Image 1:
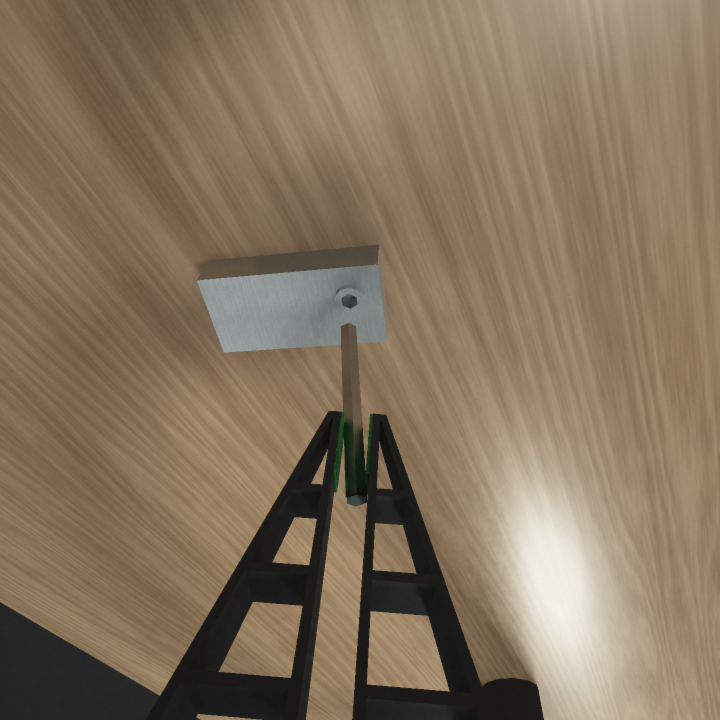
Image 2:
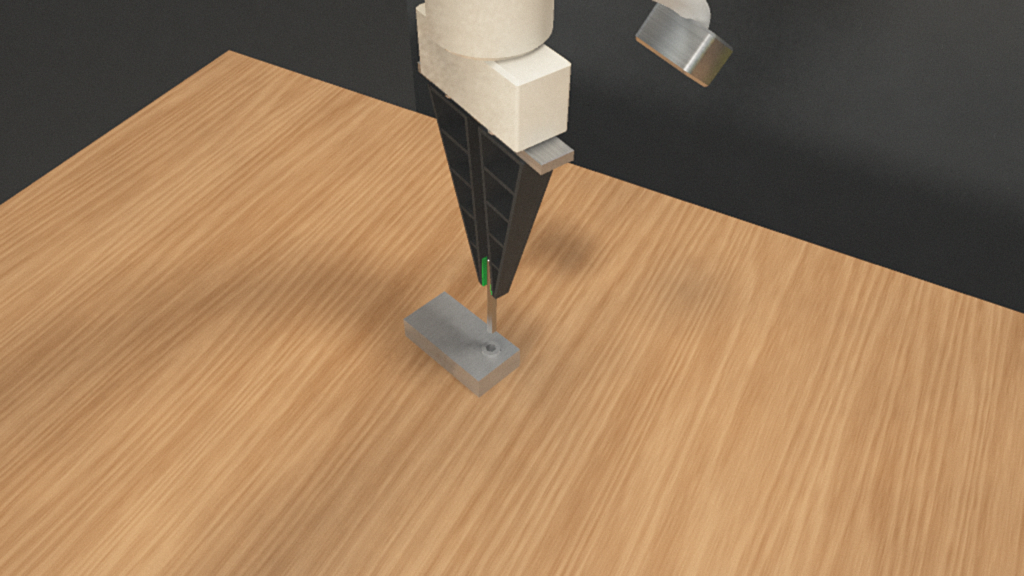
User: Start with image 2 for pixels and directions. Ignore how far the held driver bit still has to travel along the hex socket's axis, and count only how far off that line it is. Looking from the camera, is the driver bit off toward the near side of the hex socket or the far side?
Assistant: Near side

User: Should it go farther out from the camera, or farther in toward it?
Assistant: Farther out from the camera, 0.9 mm.

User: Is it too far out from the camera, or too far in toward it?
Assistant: Too far in toward the camera, 0.9 mm.

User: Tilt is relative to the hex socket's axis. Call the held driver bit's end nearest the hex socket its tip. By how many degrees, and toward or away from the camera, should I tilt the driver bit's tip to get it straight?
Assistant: 7.4 degrees, toward the camera.

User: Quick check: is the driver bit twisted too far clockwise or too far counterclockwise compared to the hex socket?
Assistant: clockwise

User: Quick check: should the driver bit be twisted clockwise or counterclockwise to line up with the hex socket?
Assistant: counterclockwise
